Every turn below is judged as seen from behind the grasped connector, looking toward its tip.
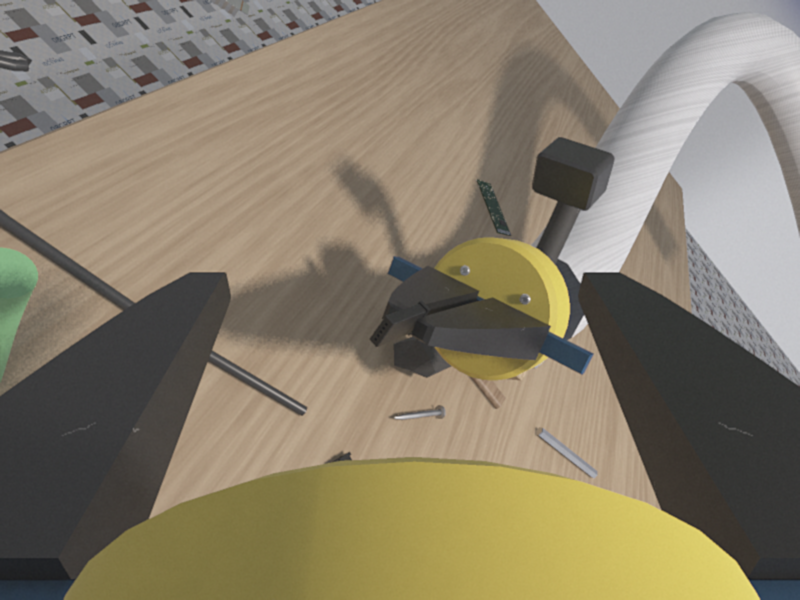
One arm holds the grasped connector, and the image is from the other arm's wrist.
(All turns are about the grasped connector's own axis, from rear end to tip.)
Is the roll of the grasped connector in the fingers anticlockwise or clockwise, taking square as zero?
anticlockwise

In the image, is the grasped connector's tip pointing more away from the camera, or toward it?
toward
